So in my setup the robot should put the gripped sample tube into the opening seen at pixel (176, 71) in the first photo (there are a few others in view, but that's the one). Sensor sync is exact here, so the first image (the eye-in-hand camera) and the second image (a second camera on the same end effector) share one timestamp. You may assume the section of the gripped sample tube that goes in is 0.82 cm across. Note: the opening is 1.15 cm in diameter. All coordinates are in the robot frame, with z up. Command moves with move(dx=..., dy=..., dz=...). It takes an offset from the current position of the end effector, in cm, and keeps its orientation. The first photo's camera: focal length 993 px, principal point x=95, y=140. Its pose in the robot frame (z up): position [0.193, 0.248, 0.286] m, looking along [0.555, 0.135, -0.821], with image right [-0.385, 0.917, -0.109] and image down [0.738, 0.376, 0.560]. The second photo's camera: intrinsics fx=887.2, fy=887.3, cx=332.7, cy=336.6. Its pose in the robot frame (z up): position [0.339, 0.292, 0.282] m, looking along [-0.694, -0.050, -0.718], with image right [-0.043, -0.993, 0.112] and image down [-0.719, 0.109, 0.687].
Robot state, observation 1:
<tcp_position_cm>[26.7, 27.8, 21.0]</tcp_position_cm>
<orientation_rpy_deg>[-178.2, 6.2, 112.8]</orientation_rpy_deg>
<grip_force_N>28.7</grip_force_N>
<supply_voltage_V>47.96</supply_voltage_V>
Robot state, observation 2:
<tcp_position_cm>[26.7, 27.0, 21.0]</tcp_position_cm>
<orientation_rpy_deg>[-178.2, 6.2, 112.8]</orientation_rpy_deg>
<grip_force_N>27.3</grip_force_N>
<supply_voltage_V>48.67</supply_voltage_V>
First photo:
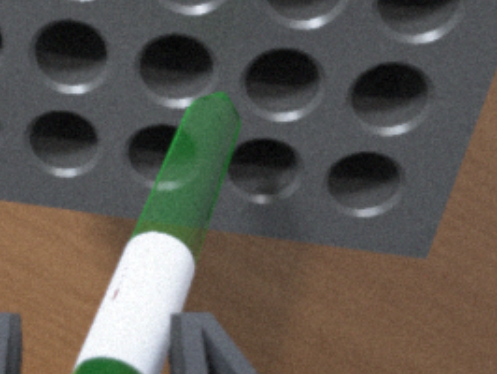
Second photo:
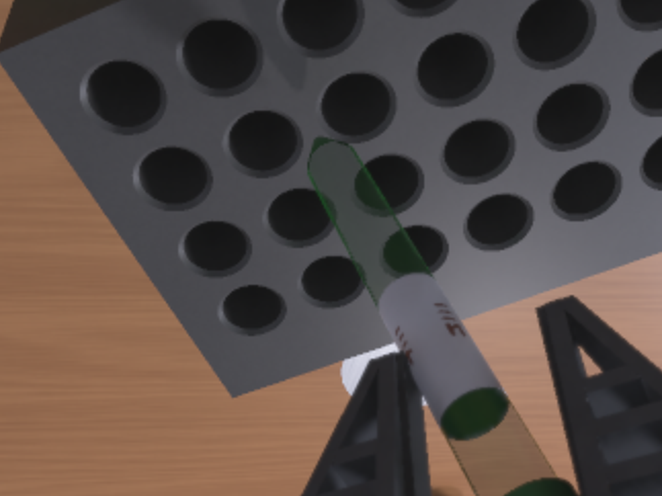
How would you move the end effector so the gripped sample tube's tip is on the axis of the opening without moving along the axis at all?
move(dx=0.2, dy=-0.7, dz=0.0)
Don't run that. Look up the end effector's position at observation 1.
[26.7, 27.8, 21.0]
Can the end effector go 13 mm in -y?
move(dx=0.0, dy=-1.3, dz=0.0)
